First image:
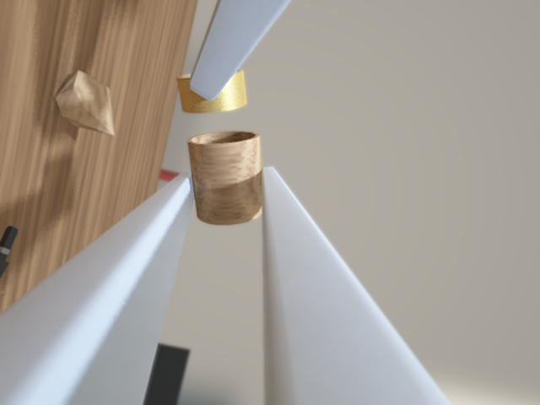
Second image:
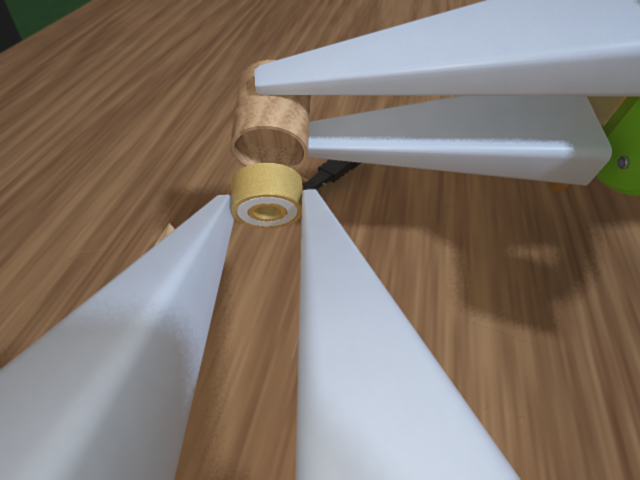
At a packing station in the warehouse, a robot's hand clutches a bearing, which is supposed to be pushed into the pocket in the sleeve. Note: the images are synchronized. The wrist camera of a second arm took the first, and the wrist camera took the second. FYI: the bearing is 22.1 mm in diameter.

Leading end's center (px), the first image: (214, 106)
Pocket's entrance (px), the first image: (223, 137)
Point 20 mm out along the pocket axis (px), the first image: (217, 77)
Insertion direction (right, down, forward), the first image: [0.06, 0.94, 0.32]
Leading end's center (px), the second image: (267, 182)
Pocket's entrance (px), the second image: (269, 152)
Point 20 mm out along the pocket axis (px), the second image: (264, 204)
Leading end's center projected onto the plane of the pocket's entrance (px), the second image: (269, 155)
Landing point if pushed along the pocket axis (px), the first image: (217, 137)
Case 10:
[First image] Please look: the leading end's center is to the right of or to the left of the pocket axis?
Left
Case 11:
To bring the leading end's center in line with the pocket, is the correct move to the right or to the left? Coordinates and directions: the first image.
Right
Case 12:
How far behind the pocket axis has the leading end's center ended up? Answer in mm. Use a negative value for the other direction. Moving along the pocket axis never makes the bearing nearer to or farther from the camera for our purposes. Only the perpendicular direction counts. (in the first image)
0.4
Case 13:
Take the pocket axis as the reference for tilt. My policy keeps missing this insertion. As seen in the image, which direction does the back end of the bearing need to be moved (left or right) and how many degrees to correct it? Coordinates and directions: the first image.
Right, 2 degrees
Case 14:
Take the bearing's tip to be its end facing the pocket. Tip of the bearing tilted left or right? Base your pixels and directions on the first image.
Right
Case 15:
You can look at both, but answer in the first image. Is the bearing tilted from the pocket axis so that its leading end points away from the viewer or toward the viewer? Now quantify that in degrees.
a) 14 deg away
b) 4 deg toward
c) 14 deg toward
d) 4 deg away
d
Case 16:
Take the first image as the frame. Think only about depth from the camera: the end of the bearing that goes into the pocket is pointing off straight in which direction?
Away from the camera
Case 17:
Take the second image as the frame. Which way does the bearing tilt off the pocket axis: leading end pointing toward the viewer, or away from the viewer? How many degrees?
Toward, 1 deg
